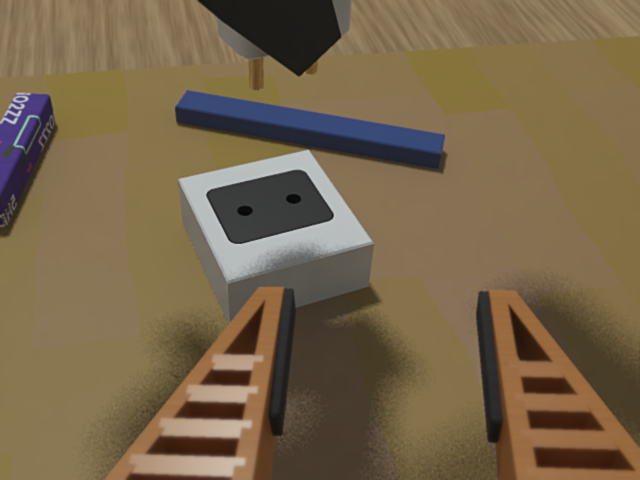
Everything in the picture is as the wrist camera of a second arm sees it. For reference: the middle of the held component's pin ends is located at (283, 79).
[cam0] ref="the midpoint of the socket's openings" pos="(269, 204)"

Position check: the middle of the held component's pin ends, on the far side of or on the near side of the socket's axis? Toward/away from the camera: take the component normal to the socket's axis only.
Near side
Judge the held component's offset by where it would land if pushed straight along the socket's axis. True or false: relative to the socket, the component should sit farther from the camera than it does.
True
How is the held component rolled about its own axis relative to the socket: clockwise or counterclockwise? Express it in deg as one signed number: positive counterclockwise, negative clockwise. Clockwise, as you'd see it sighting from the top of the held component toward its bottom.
9
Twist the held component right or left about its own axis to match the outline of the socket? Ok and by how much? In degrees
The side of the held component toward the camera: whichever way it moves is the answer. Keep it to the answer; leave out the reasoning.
9° left
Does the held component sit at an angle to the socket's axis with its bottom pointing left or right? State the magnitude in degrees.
0°
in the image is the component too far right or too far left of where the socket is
too far right
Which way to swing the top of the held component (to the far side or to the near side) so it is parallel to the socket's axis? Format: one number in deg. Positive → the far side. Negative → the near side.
0
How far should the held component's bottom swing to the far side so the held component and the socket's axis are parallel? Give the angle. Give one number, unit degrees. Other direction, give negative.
0
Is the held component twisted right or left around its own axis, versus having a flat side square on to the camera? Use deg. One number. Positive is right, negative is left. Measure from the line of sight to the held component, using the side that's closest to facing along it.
31
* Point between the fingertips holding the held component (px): (286, 29)
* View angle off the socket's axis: 50°
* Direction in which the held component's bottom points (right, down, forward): [-0.04, 0.73, 0.68]
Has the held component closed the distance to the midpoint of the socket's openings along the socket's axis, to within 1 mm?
No
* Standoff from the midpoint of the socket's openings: 60 mm
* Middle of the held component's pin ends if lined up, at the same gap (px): (269, 59)
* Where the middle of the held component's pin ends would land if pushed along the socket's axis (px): (282, 225)
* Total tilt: 0°
